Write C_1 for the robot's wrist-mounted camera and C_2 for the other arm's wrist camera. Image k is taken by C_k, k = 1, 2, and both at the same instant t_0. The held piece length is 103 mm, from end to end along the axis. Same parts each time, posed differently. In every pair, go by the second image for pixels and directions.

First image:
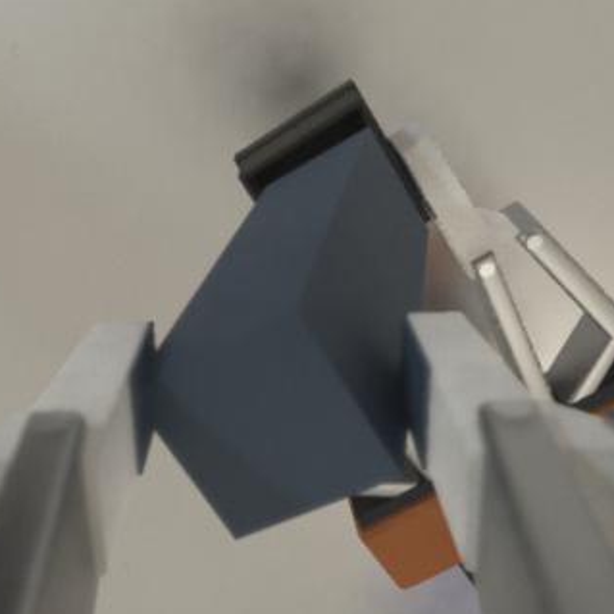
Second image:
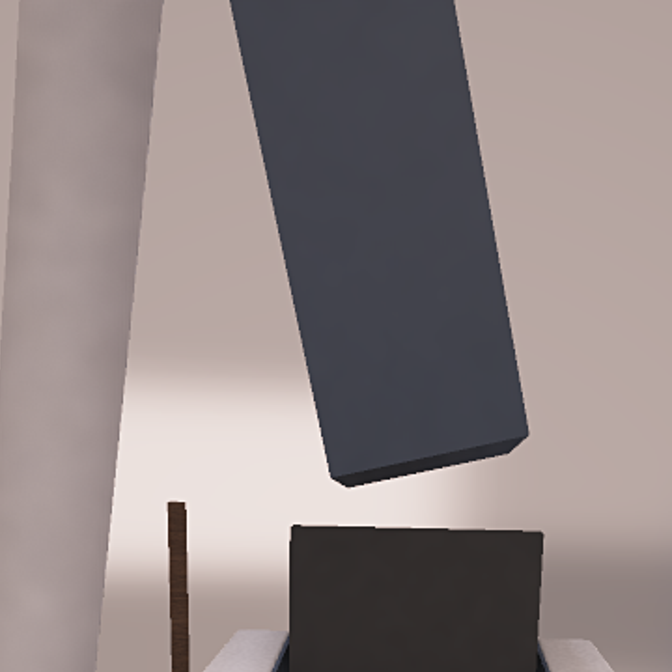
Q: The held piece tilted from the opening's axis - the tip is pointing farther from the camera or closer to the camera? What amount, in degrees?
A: 0 deg
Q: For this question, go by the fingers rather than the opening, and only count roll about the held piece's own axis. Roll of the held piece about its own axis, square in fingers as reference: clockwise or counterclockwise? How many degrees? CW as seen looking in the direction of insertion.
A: counterclockwise, 31 deg
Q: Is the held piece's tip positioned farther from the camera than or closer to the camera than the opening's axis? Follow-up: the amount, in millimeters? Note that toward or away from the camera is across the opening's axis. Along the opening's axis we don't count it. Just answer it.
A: closer, 1.3 mm
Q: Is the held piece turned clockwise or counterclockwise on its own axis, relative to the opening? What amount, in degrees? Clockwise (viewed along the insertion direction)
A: 0 deg
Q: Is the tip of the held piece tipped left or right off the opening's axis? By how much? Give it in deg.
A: right, 13 deg
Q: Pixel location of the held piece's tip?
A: [428, 464]
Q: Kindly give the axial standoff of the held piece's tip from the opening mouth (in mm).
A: 10.0 mm

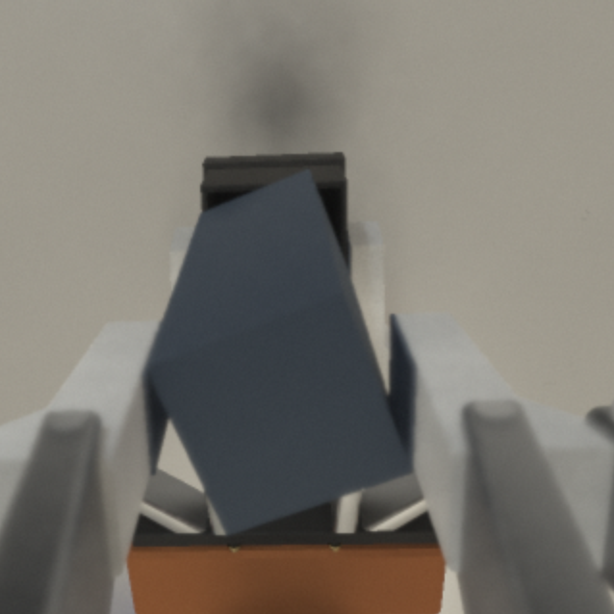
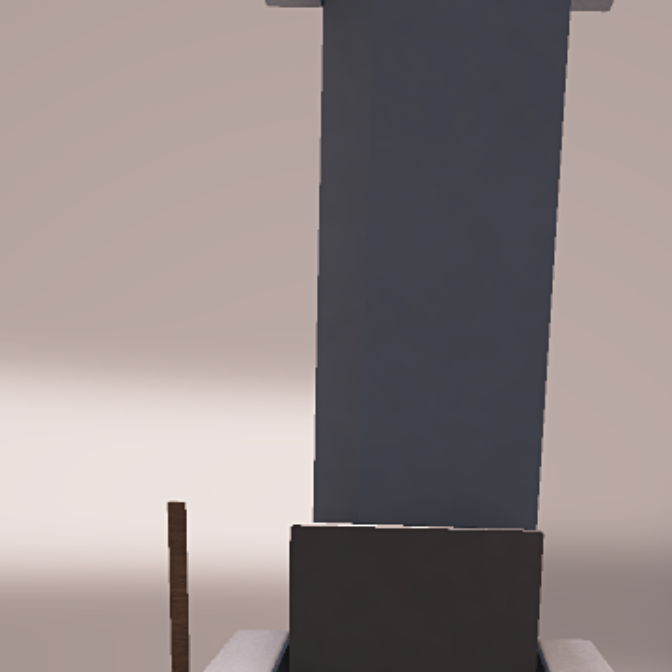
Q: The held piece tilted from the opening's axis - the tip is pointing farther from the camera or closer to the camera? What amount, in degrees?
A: 0 deg
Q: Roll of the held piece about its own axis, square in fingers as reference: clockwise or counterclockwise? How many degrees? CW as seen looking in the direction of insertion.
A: counterclockwise, 20 deg
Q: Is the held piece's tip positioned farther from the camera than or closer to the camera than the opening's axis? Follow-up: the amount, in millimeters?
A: farther, 2.9 mm
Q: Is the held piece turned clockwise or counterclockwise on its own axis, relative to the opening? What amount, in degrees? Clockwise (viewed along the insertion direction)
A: counterclockwise, 20 deg
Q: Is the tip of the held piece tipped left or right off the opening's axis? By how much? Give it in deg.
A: left, 1 deg
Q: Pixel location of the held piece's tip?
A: [417, 526]
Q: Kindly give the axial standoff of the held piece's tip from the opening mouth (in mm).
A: 0.3 mm

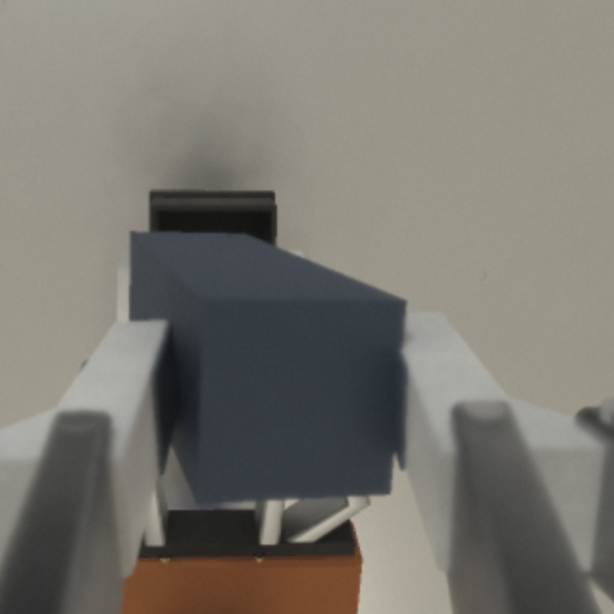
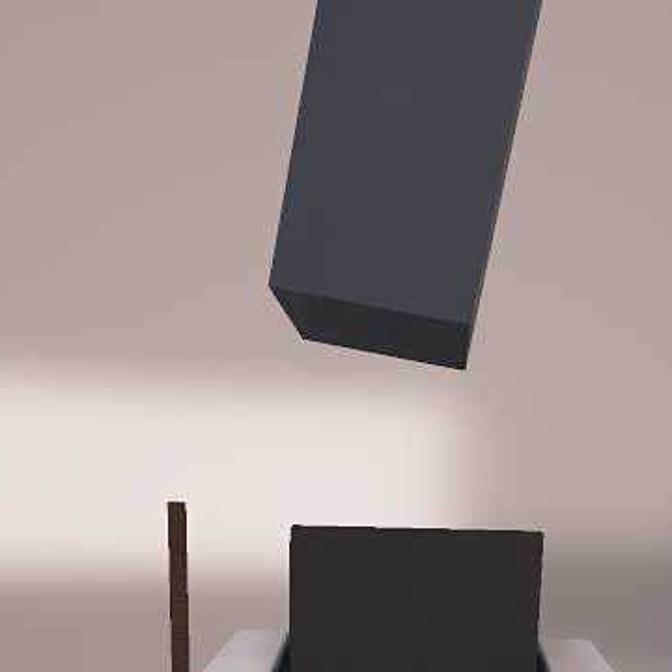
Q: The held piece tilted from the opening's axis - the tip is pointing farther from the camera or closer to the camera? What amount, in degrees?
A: closer, 1 deg
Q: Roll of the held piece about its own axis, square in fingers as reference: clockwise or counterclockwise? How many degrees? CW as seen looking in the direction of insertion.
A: clockwise, 5 deg
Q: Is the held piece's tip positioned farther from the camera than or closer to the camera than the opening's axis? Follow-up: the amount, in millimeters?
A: closer, 0.4 mm
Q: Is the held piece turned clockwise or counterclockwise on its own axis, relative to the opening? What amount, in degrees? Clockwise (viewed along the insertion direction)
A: clockwise, 2 deg
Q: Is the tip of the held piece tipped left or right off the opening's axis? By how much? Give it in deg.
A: left, 10 deg
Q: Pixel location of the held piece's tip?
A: [376, 332]
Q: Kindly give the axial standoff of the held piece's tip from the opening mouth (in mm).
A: 30.1 mm

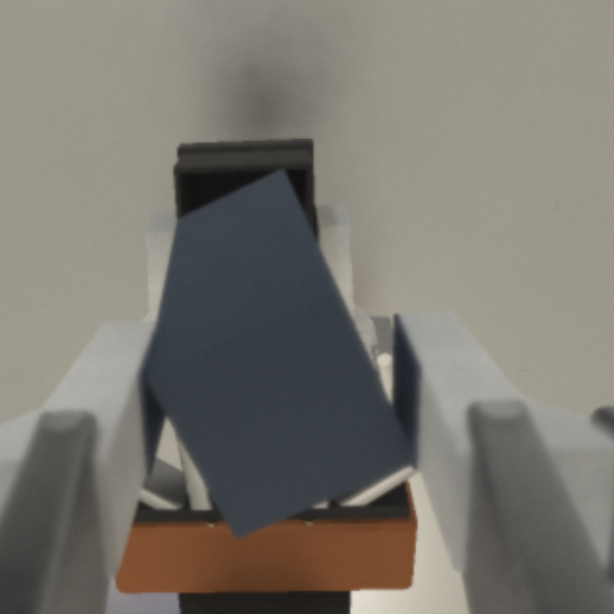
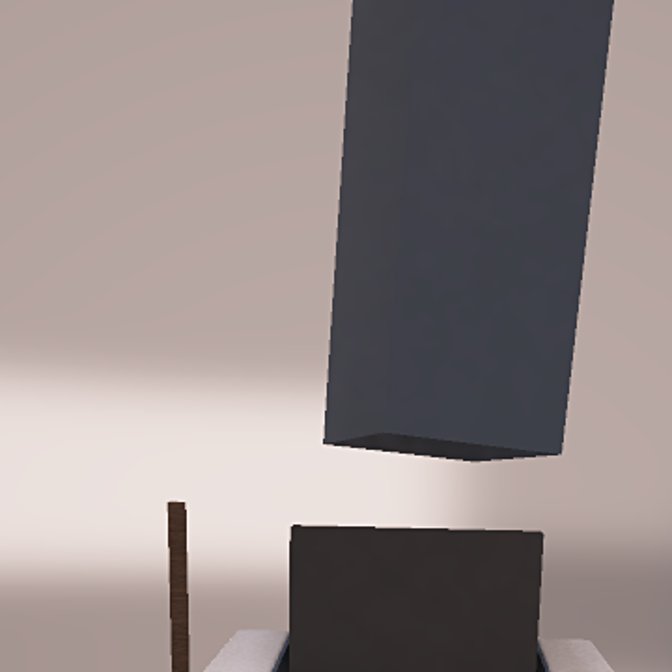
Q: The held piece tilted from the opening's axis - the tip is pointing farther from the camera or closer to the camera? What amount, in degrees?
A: 0 deg
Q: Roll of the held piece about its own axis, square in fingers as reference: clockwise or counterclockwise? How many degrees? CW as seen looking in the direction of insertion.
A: counterclockwise, 23 deg
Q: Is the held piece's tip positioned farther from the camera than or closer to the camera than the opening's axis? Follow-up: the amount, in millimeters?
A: closer, 0.1 mm
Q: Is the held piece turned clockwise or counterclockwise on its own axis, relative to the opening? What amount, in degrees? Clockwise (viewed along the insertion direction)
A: counterclockwise, 23 deg
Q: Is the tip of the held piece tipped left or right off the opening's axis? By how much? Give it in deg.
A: left, 3 deg
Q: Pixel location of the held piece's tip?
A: [435, 449]
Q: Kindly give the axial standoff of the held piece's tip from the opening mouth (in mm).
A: 12.6 mm

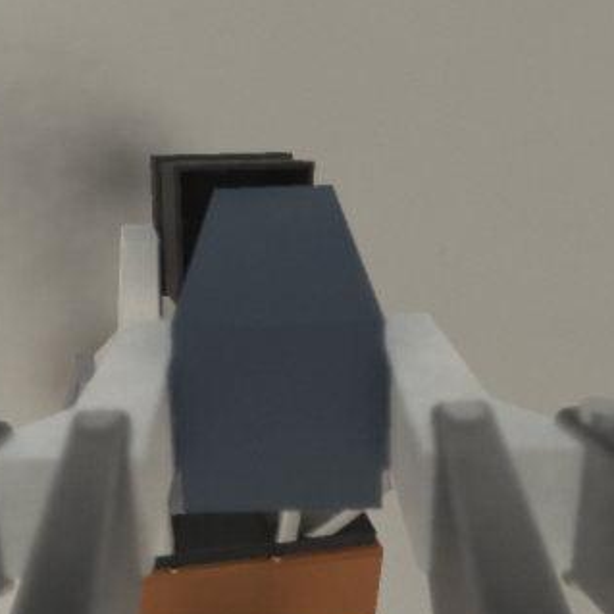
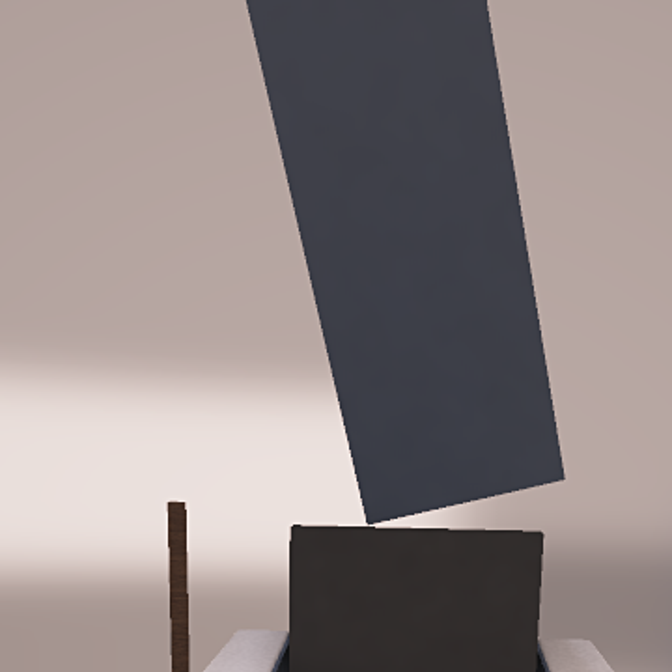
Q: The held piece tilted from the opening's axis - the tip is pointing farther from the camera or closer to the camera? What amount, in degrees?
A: farther, 7 deg
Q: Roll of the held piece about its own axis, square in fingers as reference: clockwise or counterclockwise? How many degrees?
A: 0 deg
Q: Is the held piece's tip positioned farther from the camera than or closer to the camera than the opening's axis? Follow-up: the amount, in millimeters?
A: closer, 1.8 mm
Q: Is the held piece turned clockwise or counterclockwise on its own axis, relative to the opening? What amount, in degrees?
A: counterclockwise, 2 deg
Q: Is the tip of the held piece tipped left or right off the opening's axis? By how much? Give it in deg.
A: right, 14 deg
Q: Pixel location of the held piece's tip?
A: [456, 495]
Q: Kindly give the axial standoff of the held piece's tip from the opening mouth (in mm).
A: 5.3 mm

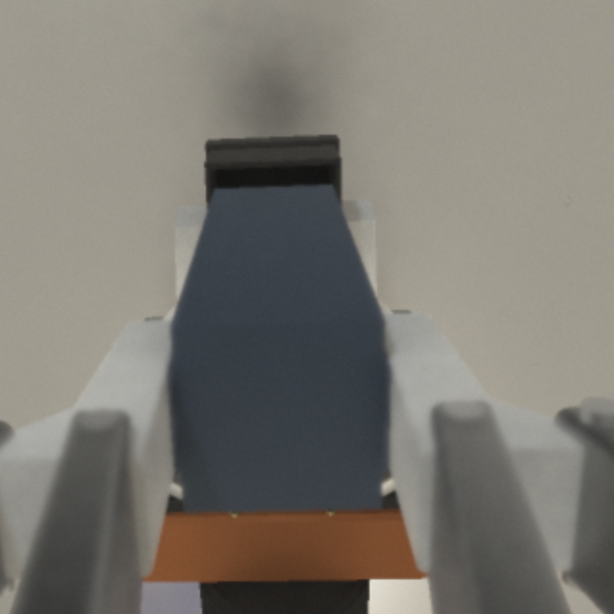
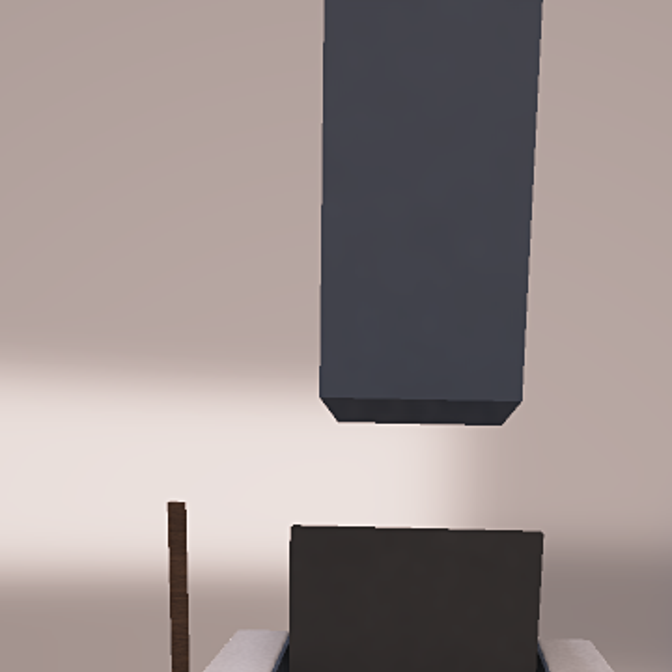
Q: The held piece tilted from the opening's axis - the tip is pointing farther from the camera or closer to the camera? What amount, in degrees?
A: 0 deg
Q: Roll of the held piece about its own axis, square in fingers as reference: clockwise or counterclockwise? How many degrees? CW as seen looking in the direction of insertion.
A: 0 deg
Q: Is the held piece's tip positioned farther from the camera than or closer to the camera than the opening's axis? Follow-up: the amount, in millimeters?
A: 0.0 mm
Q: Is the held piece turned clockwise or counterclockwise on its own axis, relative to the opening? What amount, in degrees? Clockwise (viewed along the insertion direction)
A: 0 deg
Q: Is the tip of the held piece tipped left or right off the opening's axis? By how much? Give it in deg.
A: 0 deg
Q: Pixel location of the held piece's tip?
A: [419, 413]
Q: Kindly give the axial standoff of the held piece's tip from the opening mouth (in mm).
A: 18.2 mm
